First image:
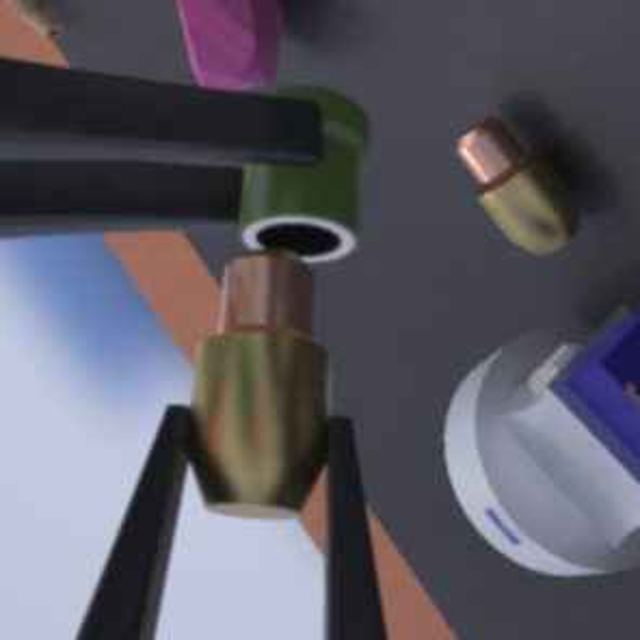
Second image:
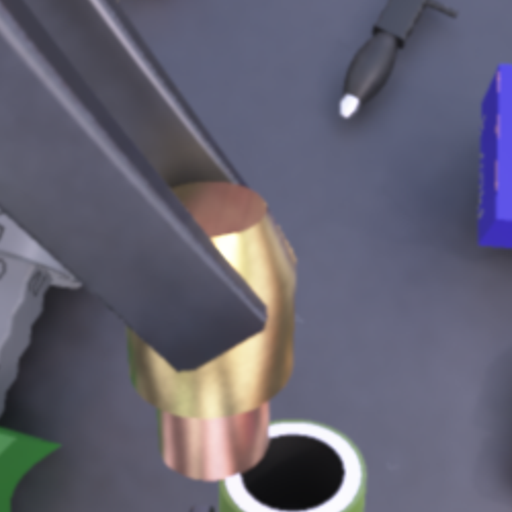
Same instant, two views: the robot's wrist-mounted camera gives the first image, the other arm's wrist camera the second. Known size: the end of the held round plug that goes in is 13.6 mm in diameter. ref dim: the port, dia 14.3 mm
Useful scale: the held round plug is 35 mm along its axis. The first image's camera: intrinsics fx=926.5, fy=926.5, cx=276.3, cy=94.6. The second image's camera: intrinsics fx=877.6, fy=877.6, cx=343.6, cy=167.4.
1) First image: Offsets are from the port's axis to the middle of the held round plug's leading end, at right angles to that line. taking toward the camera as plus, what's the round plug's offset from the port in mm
+10.2 mm
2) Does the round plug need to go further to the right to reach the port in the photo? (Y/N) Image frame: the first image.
Y
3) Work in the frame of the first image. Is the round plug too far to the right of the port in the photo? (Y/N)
N
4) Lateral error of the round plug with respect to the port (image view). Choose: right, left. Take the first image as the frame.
Left
